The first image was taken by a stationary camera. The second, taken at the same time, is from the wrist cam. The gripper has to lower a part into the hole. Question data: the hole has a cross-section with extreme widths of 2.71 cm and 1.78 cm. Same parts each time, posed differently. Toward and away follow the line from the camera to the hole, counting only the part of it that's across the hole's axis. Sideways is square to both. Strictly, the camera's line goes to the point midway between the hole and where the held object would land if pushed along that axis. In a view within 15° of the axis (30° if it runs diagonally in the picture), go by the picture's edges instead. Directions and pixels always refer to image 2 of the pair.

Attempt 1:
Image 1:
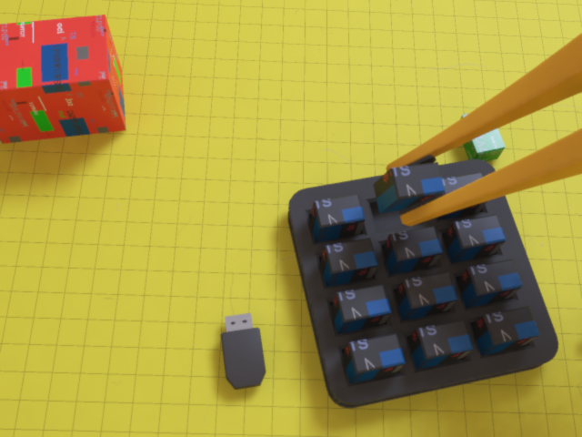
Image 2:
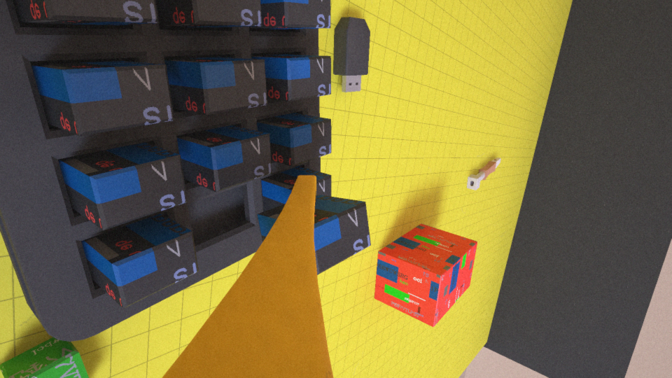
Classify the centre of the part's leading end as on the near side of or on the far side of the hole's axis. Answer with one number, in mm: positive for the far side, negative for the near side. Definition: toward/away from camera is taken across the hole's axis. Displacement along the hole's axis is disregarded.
3
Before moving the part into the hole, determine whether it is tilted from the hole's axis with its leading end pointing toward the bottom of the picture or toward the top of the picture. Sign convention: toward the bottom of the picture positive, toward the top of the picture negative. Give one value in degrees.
4
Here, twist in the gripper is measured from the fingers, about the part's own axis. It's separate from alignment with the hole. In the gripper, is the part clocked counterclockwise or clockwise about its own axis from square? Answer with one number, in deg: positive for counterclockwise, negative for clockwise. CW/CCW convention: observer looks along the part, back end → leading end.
1
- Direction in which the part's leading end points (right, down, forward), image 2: [-0.69, -0.09, 0.72]

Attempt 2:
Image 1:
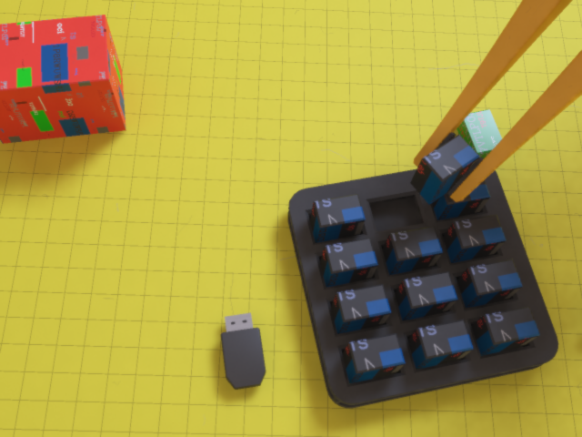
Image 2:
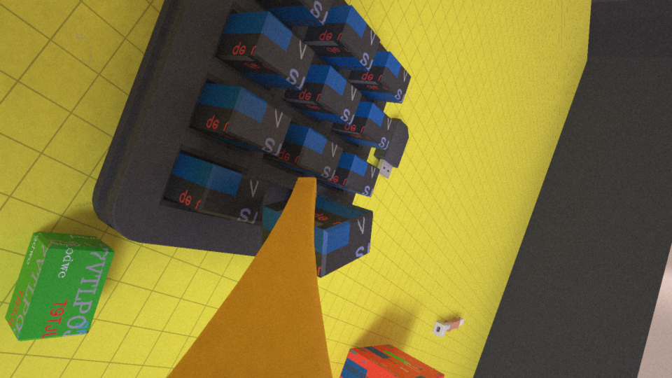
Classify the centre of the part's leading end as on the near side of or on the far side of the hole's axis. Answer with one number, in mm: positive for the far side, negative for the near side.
-17
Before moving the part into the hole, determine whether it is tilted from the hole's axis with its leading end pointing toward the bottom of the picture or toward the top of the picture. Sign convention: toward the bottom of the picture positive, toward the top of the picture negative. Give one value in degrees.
0
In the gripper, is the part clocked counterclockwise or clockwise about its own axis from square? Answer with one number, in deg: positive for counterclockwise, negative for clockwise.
-7
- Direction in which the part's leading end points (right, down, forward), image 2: [-0.77, -0.23, 0.60]

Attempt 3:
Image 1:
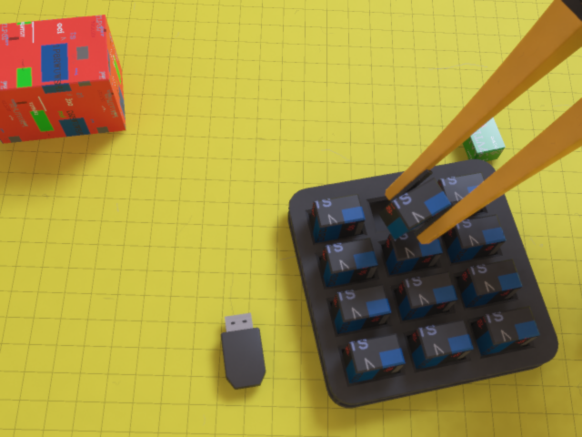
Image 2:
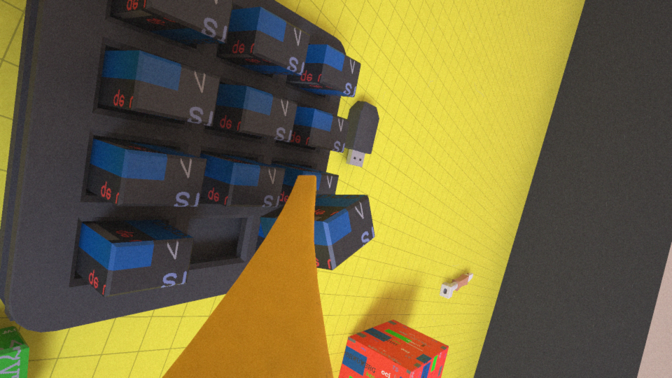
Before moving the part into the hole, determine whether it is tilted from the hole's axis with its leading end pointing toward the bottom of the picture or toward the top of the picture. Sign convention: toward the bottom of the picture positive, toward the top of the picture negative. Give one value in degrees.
11
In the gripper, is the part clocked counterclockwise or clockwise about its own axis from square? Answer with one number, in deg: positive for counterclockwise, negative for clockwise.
0
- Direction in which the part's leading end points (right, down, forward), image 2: [-0.80, 0.00, 0.60]
